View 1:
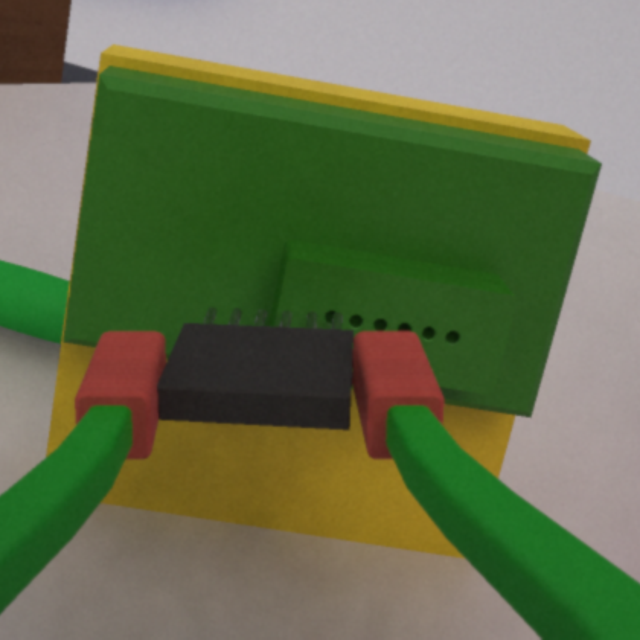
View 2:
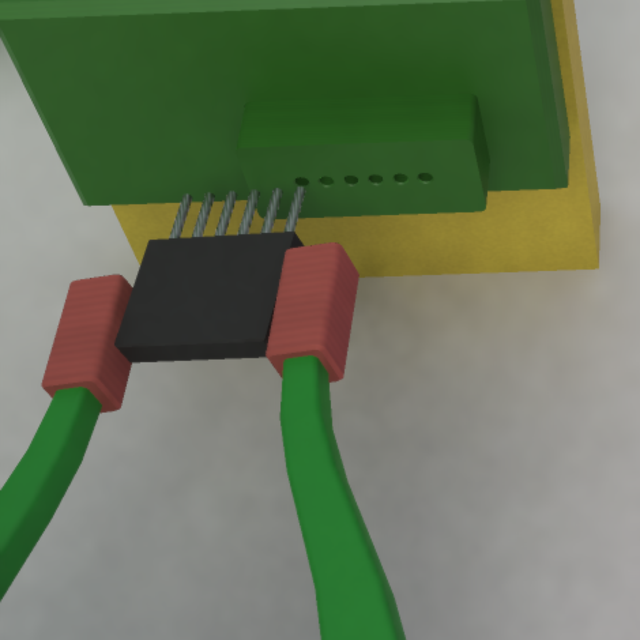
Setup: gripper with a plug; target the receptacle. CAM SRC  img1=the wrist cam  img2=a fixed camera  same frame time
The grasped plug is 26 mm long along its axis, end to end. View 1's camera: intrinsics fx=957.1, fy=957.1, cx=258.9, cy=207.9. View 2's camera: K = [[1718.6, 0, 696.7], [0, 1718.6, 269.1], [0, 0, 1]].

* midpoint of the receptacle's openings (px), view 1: (392, 327)
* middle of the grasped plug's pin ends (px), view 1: (274, 314)
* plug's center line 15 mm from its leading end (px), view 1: (263, 363)
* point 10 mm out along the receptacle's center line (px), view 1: (403, 357)
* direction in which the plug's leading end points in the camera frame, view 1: [0.11, -0.30, 0.95]
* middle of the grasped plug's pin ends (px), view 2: (243, 193)
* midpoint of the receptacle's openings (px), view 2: (363, 180)
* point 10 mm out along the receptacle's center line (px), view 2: (355, 235)
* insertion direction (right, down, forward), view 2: [-0.01, -0.79, 0.62]
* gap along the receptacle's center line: 1.2 mm
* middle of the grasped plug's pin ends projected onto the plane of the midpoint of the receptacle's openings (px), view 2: (245, 186)
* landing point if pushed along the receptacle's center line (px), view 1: (274, 310)
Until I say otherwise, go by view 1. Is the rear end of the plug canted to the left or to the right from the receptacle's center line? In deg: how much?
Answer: 7° left
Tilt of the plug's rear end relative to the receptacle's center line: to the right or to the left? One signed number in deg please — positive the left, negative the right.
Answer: 7
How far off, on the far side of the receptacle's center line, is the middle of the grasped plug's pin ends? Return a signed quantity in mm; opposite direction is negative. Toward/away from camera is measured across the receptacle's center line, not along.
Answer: -6.3
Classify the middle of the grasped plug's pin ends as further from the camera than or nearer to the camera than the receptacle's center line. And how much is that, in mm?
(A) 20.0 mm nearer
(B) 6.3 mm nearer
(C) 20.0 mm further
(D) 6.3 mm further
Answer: B
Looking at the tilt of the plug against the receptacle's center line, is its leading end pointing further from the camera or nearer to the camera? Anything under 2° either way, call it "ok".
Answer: ok
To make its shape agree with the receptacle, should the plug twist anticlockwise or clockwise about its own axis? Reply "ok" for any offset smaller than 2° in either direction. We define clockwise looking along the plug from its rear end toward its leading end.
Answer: clockwise
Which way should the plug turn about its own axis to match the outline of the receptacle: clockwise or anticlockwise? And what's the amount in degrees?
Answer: 10° clockwise
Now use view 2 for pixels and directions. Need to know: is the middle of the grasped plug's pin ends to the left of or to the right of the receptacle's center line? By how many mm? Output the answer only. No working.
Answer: 15.9 mm left
